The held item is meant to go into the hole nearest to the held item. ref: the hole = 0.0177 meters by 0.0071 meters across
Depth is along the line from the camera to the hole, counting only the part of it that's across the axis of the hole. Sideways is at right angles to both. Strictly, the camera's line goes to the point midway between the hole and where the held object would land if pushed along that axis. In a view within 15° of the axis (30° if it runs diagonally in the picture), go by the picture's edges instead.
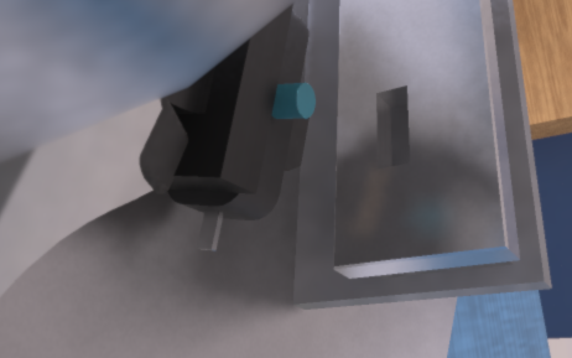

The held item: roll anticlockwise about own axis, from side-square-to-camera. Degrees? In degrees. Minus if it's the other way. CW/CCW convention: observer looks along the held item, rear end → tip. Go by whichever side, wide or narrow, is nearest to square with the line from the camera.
26
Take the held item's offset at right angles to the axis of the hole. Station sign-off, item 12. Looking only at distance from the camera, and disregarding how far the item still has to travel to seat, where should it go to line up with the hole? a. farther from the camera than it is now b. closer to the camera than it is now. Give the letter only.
b
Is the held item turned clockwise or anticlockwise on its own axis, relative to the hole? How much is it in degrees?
12° clockwise
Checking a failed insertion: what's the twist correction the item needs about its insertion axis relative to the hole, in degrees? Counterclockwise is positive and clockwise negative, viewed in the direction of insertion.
12°
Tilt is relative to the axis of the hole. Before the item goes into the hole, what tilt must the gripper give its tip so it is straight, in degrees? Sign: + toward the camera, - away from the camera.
+4°
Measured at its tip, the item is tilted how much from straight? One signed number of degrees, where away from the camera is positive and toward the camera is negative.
+4°
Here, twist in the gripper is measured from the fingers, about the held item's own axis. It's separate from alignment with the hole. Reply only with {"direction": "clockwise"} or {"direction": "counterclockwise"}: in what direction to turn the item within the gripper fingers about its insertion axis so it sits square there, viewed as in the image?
{"direction": "clockwise"}
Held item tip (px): (298, 140)
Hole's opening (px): (392, 126)
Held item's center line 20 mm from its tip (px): (241, 105)
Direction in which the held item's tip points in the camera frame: [0.55, 0.36, 0.75]
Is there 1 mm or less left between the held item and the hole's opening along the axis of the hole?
No
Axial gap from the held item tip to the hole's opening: 9.1 mm
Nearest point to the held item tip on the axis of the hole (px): (372, 106)
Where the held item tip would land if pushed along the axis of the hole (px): (320, 157)
